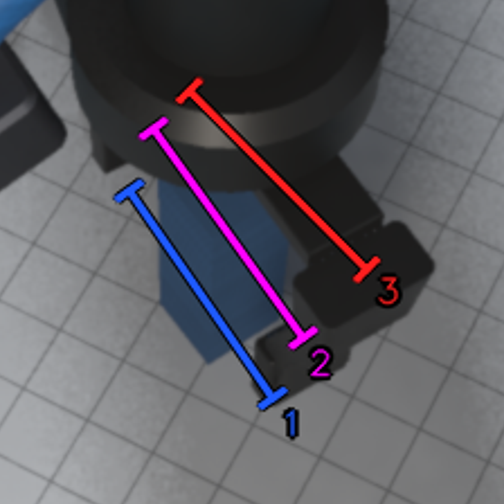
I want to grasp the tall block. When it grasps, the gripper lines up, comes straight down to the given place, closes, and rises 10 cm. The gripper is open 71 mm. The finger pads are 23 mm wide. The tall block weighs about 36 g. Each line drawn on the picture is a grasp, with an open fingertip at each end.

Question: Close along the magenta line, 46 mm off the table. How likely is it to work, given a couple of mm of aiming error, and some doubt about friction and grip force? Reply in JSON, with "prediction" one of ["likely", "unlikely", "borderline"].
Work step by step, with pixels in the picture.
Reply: Open fingertips: (153, 128) and (303, 338)
Way in: clear.
The fingers overlap it by 25 mm from their tips.
Width at the pads: 23 mm
Once gripped, the pads press on it head-on.
Weight: about 36 g
Center of mass: (222, 250), 2 mm horizontally from the middle of where it's gripped
The pads can hold that.
Answer: {"prediction": "likely"}
